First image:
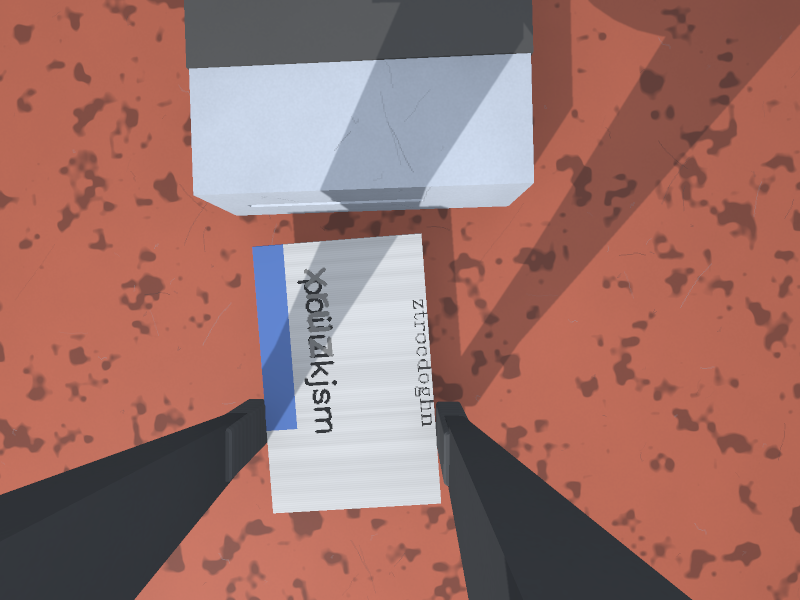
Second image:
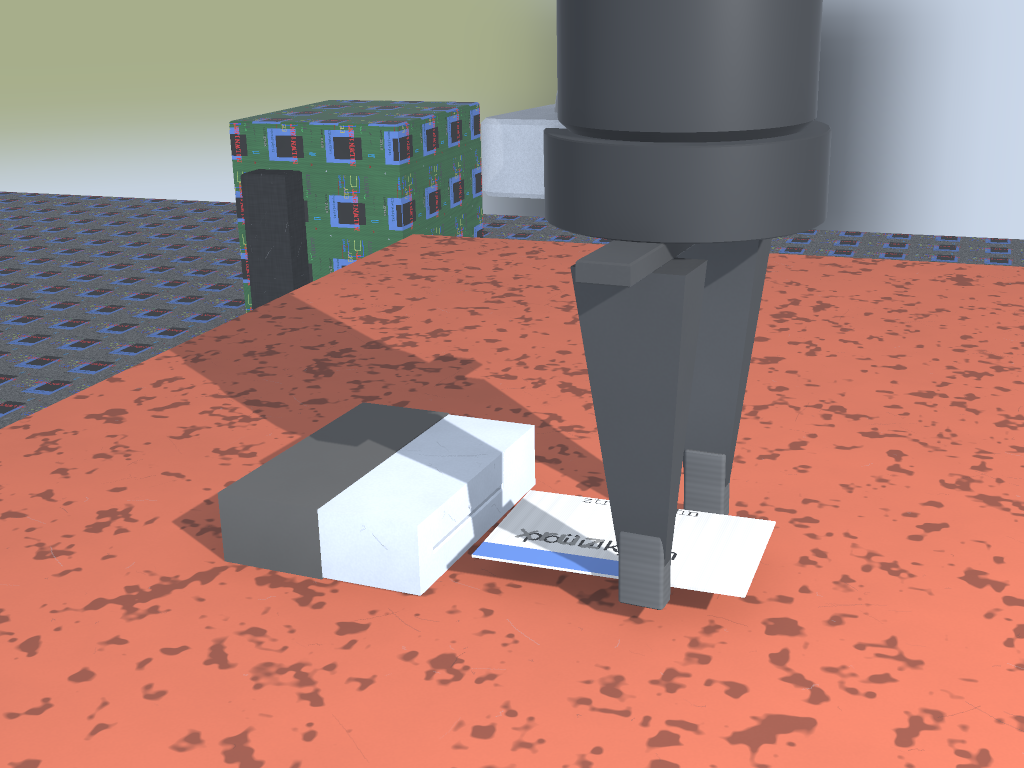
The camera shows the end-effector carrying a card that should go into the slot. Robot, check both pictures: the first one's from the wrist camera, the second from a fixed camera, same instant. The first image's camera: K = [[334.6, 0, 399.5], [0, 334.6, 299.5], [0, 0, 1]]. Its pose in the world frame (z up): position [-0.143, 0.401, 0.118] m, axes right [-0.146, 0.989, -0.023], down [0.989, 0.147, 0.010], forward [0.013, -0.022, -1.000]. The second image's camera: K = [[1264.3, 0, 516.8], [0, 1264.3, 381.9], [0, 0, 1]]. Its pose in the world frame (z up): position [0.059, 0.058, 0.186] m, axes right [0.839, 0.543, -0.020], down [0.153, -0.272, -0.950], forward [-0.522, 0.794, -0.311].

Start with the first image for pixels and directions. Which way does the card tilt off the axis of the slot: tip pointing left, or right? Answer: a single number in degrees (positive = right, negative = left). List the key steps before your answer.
Tip at (336, 240)
50 mm back along its center line: (348, 396)
If it were straight, that would be at (341, 396)
The difference has a component of 7.2 px right
At about 3.18 px/mm, that's 7.2 / 3.18 = 2.3 mm
Its back end leans asin(2.3 / 50) = 3° that way, so its tip points left
Answer: -3
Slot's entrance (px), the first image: (335, 203)
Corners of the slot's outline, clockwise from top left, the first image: (253, 205), (418, 199), (417, 200), (255, 206)
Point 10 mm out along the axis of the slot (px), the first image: (336, 234)
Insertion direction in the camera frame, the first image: [-0.03, -1.00, -0.01]
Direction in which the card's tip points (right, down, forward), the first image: [-0.07, -1.00, -0.01]
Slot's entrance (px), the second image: (470, 516)
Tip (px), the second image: (502, 521)
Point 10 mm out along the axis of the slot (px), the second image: (497, 520)
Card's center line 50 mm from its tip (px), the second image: (648, 541)
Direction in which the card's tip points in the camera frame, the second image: [-0.94, -0.09, 0.33]
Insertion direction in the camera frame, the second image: [-0.92, -0.10, 0.37]
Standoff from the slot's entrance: 11.7 mm
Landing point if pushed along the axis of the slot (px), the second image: (470, 516)
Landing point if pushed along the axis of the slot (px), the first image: (335, 203)

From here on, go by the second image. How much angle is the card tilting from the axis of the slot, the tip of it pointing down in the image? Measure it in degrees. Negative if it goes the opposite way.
+1

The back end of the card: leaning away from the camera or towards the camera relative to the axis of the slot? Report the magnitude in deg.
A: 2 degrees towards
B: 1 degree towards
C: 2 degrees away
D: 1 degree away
C

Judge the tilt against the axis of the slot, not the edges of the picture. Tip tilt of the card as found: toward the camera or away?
As found, the tip is tilted 2° toward the camera.
